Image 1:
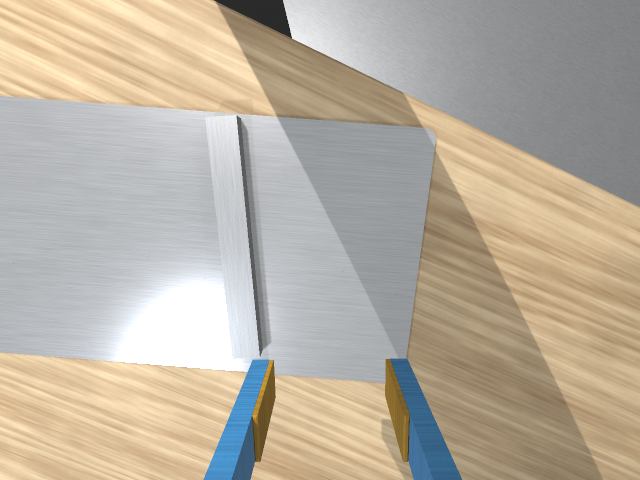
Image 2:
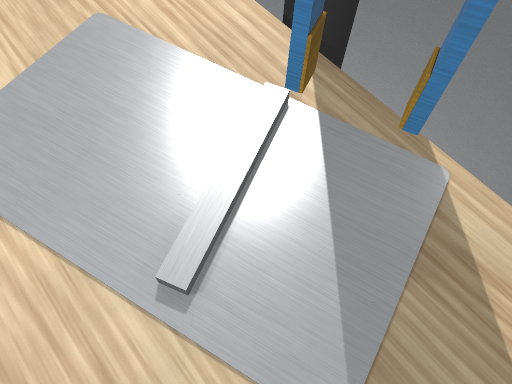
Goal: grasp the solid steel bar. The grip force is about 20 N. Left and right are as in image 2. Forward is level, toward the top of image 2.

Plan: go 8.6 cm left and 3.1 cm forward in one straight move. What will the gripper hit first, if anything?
Nothing
